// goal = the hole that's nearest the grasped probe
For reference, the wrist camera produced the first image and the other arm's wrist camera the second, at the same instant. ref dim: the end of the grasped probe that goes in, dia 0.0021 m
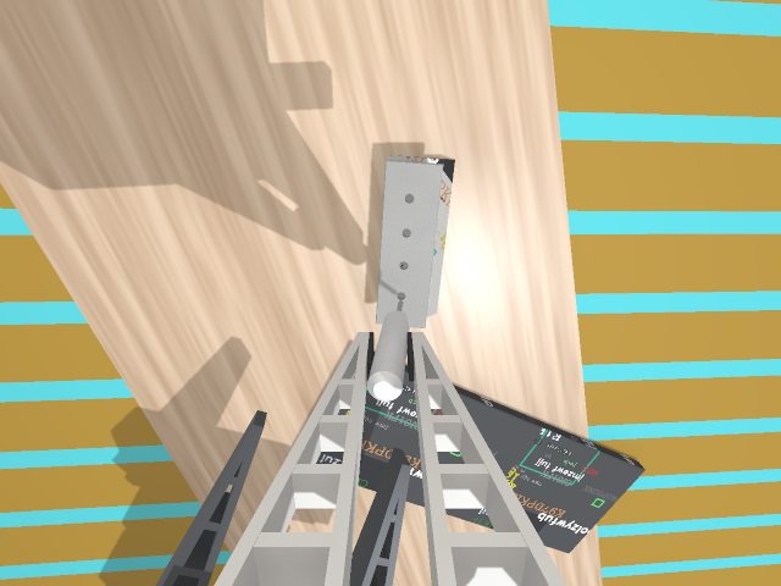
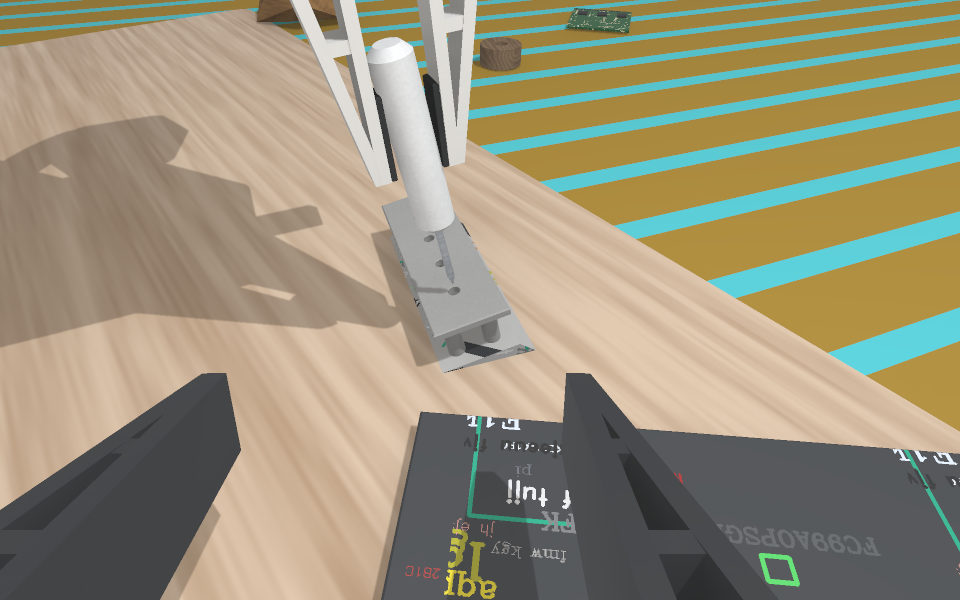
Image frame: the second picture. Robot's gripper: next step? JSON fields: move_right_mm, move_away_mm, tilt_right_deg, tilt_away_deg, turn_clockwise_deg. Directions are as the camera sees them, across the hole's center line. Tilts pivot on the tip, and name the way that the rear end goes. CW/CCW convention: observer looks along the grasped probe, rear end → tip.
{"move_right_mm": -0.3, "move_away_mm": 0.4, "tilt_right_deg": 0, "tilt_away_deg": 0, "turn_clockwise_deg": 0}

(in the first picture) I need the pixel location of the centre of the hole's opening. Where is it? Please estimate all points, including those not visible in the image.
[401, 296]

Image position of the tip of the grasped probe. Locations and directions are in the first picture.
[401, 300]

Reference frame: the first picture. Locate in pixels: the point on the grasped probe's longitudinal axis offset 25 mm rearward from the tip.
[396, 326]

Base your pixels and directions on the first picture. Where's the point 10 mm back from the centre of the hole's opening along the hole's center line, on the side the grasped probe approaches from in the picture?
[399, 305]

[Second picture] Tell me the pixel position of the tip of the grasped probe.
[453, 283]

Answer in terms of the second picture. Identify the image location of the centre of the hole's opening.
[453, 290]

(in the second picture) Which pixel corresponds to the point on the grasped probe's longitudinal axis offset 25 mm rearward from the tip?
[432, 209]

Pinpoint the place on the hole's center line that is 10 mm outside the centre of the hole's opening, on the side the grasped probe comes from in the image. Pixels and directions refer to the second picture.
[446, 263]

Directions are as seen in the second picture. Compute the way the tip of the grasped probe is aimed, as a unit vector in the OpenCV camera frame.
[0.17, 0.71, 0.69]

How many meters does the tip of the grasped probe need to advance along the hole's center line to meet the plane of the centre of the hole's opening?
0.0029 m

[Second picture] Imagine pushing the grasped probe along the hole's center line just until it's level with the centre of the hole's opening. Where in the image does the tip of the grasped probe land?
[455, 291]

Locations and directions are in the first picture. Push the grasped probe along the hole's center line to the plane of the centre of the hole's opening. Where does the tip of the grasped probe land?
[401, 297]

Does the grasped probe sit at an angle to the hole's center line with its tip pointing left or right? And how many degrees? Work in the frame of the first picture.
0 deg

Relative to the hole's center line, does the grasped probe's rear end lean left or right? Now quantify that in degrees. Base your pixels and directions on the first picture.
0 deg
